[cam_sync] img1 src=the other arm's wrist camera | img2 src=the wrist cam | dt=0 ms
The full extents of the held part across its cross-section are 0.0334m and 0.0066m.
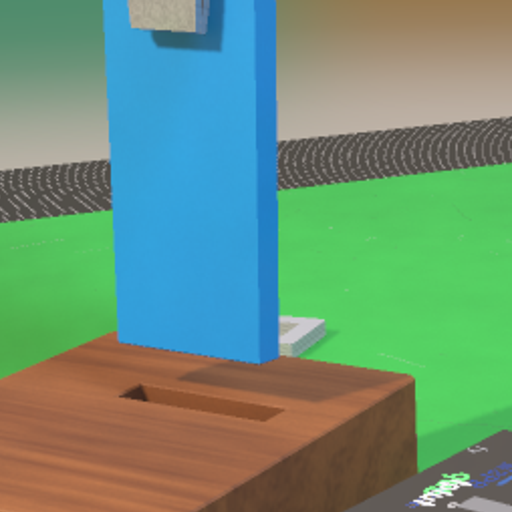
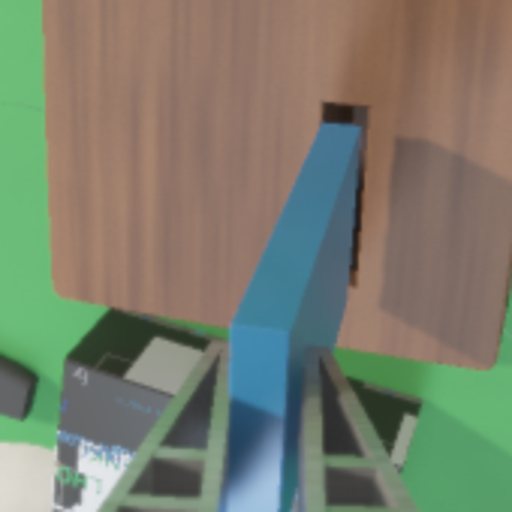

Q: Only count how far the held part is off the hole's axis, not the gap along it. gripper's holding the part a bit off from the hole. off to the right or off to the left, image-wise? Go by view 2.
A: to the right
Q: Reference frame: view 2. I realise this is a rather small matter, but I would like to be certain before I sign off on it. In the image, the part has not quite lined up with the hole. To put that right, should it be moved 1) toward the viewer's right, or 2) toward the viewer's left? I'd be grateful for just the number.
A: 2
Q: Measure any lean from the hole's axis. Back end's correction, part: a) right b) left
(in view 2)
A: b
